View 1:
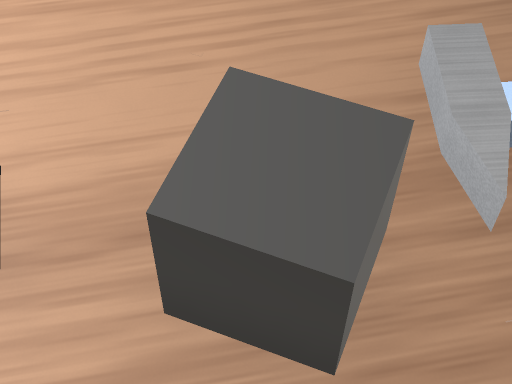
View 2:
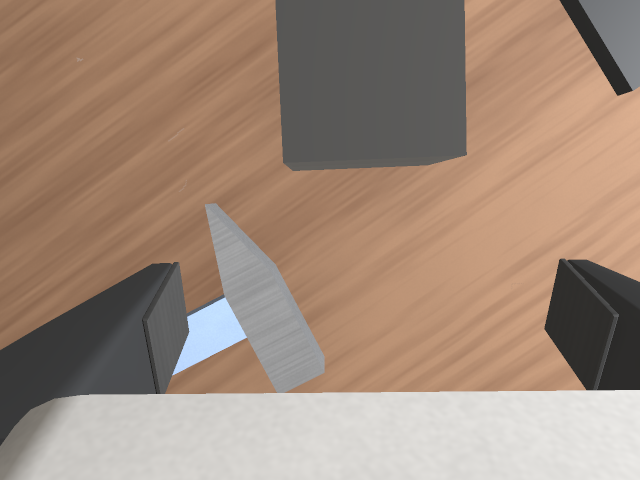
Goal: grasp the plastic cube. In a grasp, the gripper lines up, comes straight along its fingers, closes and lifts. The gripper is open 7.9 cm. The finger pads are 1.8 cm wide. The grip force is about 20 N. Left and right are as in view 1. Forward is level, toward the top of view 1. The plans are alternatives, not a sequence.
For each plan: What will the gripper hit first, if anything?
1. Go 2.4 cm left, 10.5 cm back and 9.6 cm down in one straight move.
The plastic cube
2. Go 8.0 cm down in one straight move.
Nothing
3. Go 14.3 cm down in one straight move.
The hammer
